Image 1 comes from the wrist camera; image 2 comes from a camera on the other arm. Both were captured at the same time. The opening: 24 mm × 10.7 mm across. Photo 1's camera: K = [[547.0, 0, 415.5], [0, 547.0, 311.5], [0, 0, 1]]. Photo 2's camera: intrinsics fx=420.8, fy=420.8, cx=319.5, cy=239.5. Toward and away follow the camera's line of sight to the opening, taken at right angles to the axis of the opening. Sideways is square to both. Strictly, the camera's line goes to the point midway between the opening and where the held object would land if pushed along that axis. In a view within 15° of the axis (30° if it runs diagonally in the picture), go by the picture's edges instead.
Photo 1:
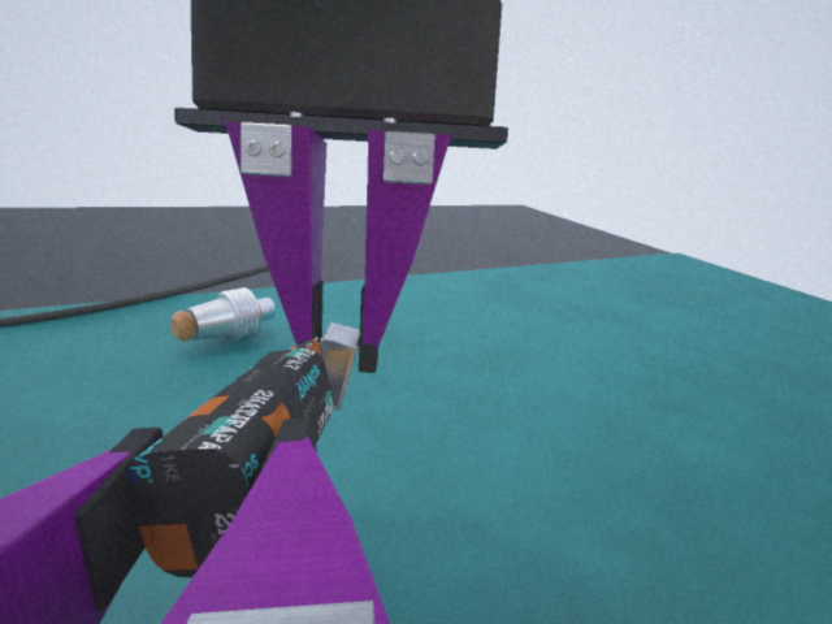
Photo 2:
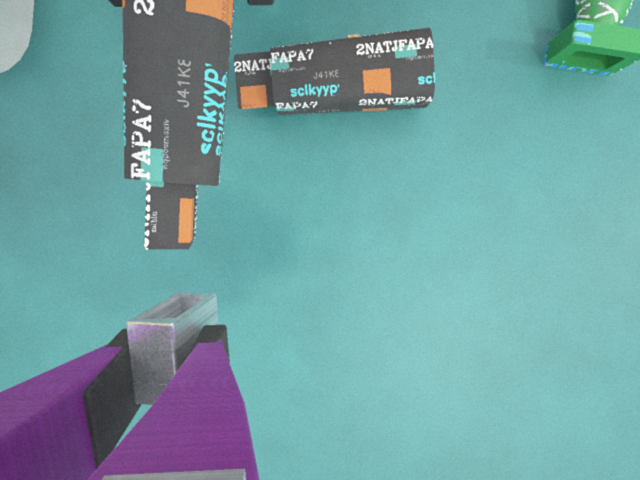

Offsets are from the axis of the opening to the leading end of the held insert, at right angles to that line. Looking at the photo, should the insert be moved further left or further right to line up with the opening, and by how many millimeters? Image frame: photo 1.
Further right, 8 mm

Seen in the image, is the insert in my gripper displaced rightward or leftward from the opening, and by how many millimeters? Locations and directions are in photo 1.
Leftward, 8 mm

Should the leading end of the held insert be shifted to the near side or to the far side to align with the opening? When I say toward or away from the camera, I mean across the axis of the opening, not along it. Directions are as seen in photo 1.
far side

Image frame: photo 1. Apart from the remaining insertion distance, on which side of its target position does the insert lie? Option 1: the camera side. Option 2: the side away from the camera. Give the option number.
1

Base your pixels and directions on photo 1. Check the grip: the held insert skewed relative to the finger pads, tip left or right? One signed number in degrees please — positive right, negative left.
8.3

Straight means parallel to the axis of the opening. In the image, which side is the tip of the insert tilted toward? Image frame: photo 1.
Right

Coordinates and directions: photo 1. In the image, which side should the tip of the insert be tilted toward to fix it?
Left

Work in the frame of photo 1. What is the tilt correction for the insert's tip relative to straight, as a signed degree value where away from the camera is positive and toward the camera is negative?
+4.4°

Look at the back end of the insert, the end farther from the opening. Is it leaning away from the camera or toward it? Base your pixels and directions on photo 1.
Away

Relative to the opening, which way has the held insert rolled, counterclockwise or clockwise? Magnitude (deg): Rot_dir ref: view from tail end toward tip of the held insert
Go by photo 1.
counterclockwise, 23.0°
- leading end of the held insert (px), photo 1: [311, 368]
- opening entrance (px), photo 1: [331, 375]
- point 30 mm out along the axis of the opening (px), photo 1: [318, 406]
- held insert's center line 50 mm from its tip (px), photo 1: [255, 439]
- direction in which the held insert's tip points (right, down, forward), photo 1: [0.10, -0.26, 0.96]
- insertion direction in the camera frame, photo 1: [-0.01, -0.23, 0.97]
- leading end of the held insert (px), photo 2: [173, 243]
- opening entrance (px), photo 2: [175, 306]
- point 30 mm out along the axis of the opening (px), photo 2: [166, 204]
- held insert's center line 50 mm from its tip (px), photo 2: [181, 44]
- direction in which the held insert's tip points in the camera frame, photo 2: [-0.09, 0.99, 0.14]
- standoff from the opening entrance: 21 mm
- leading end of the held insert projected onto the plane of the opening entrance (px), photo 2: [179, 317]
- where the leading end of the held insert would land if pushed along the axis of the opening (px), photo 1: [320, 350]
